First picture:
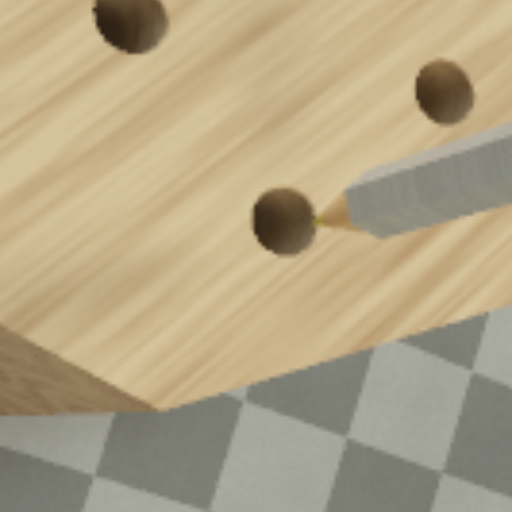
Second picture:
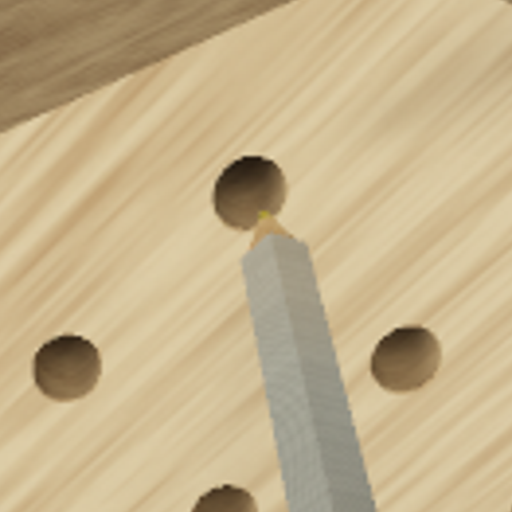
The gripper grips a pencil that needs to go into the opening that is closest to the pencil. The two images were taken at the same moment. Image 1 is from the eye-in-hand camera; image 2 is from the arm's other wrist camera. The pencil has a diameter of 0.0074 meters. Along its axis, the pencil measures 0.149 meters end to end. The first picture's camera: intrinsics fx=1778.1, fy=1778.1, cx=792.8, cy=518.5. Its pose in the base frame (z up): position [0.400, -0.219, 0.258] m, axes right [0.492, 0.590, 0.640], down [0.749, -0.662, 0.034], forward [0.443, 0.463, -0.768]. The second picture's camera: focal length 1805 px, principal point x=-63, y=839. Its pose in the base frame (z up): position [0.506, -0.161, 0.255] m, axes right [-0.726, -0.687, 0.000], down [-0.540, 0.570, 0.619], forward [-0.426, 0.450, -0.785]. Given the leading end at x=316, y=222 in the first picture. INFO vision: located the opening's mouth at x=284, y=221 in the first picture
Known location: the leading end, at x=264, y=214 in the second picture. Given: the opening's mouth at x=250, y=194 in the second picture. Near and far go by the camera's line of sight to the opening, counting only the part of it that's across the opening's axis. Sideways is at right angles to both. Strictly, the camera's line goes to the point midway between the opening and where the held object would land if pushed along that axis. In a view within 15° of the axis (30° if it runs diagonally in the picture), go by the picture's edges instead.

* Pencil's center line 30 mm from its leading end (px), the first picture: x=461, y=178
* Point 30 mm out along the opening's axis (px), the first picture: x=408, y=194
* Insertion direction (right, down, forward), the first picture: [-0.64, -0.03, 0.77]
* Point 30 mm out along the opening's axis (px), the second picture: x=294, y=302
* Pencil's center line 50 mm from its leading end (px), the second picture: x=320, y=463
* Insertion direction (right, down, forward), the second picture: [0.00, -0.62, 0.79]
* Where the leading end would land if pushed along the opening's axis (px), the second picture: x=252, y=185
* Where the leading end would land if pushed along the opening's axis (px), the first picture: x=283, y=229
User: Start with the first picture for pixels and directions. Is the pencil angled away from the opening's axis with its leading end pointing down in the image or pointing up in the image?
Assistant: Down
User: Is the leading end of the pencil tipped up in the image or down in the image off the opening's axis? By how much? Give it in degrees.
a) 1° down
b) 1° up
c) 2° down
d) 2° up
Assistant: c
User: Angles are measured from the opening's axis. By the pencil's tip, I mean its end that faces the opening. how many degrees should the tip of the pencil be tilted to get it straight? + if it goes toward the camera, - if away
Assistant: -4°
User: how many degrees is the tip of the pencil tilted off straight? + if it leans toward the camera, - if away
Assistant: +4°
